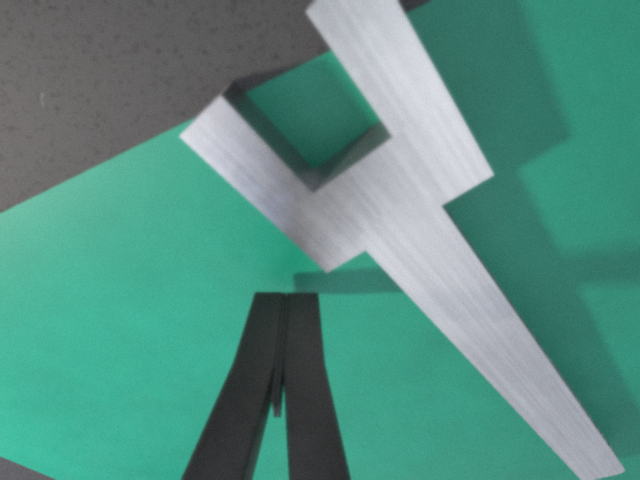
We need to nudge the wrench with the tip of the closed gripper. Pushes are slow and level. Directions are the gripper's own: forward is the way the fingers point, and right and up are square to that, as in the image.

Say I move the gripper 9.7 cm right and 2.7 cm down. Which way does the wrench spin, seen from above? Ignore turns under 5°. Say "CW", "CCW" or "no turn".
no turn

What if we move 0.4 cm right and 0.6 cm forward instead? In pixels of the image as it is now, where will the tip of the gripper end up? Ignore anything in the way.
(300, 289)

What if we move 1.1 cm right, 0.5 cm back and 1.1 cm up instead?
(320, 292)

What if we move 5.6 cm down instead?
(292, 389)
